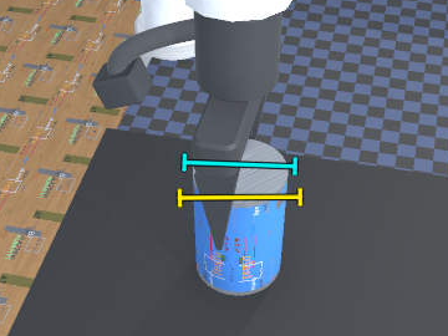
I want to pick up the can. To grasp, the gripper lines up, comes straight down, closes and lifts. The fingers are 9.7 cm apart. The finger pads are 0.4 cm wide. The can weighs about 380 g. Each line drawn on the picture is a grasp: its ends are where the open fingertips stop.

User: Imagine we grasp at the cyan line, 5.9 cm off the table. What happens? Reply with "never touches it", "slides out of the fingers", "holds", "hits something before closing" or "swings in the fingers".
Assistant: never touches it
